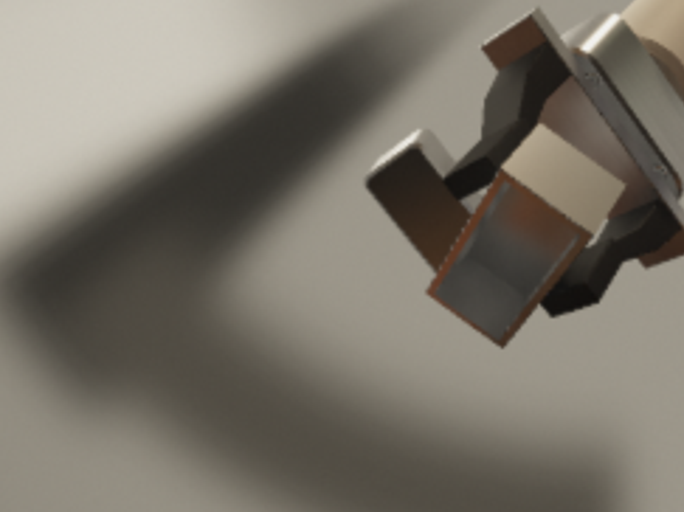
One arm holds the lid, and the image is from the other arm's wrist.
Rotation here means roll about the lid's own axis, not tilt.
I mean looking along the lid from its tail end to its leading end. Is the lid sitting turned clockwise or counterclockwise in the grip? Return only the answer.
Clockwise

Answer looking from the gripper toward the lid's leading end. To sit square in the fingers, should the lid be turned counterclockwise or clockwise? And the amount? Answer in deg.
22.5° counterclockwise
